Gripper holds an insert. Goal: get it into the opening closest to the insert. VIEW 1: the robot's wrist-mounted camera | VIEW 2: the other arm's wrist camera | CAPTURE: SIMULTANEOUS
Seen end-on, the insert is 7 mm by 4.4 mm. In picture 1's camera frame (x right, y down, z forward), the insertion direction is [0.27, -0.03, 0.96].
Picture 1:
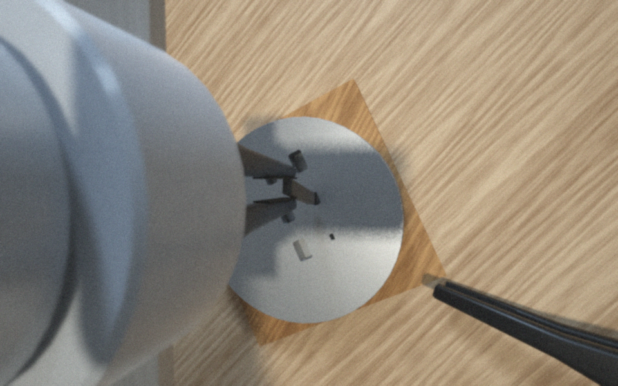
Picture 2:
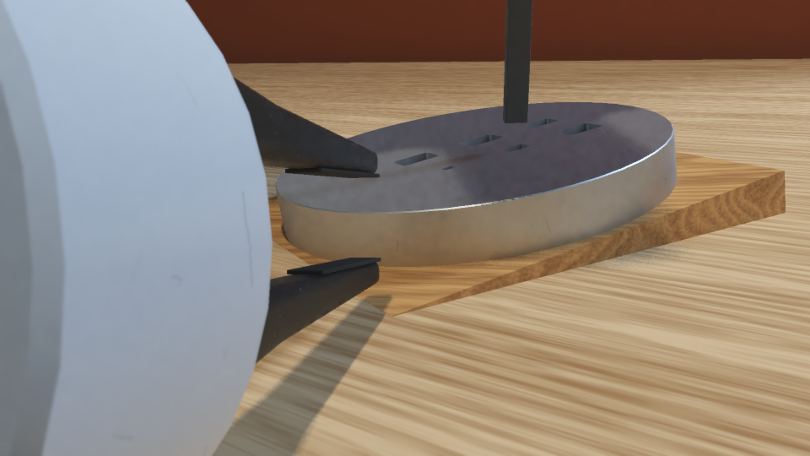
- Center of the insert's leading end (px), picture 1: x=310, y=198
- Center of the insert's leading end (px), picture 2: x=515, y=121
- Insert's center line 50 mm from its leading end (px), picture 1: x=289, y=187

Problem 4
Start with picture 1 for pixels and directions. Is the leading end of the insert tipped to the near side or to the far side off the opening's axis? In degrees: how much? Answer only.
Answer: Far side, 6 degrees

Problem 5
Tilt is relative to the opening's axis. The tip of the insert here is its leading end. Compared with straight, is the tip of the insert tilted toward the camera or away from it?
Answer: The tip is tilted 6° away from the camera.
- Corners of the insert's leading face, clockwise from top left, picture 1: x=307, y=192, x=314, y=192, x=314, y=204, x=306, y=204
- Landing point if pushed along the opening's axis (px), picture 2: x=518, y=147
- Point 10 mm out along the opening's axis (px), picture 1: x=310, y=199
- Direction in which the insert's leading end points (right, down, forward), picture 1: [0.20, 0.11, 0.97]
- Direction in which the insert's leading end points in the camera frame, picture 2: [0.01, 0.93, 0.37]
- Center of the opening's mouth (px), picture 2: x=516, y=147
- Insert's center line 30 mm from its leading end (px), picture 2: x=518, y=21
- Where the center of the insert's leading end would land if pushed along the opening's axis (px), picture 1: x=314, y=197

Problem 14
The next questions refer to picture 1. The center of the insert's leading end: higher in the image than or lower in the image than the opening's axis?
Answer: Higher

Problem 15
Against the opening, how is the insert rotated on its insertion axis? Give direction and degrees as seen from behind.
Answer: Clockwise 24°

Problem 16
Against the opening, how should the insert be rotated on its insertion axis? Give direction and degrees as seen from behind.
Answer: Anticlockwise 24°

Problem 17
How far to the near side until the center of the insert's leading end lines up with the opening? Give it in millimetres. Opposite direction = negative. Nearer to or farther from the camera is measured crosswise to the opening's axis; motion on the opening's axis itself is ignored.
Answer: 0.2
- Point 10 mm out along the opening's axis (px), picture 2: x=512, y=116
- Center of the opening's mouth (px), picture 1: x=314, y=198
